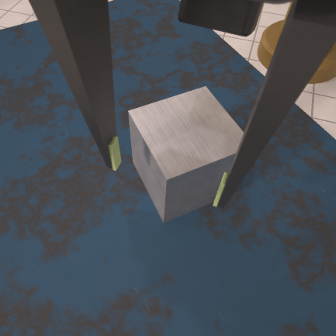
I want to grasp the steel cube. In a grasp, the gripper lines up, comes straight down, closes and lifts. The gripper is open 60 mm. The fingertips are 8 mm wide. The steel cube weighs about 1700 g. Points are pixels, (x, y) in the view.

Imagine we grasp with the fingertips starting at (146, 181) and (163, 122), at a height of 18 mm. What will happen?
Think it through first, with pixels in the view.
Way in: a finger hits the steel cube at (150, 147).
Answer: A finger hits the steel cube on the way in.
